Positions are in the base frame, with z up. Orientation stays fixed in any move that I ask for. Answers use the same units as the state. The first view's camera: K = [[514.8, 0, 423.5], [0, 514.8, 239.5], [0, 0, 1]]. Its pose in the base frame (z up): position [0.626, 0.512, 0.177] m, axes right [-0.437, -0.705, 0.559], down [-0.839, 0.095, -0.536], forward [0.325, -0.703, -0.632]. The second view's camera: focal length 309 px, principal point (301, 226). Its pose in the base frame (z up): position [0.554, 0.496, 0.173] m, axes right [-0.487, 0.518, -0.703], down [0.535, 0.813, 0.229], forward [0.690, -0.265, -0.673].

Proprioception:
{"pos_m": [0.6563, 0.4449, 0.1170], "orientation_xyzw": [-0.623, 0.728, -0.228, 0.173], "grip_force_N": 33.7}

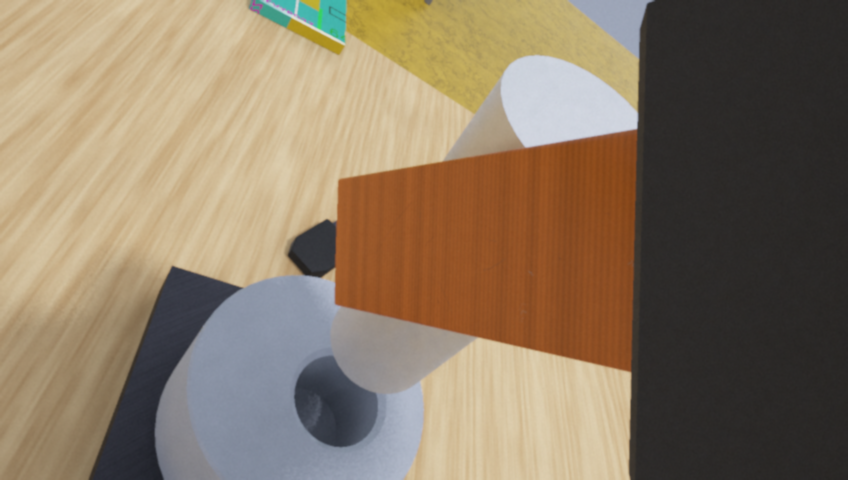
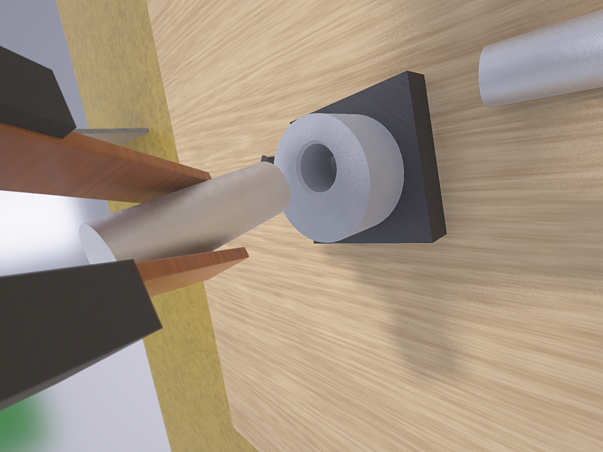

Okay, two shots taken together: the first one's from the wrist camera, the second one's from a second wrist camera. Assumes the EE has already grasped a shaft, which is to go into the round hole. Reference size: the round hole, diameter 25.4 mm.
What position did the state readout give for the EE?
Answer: [0.6563, 0.4449, 0.1170]
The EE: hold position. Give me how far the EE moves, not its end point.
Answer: [0.0000, 0.0000, 0.0000]
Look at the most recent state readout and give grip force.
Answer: 33.7 N
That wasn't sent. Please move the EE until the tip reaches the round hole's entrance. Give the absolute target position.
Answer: [0.6526, 0.4407, 0.0852]
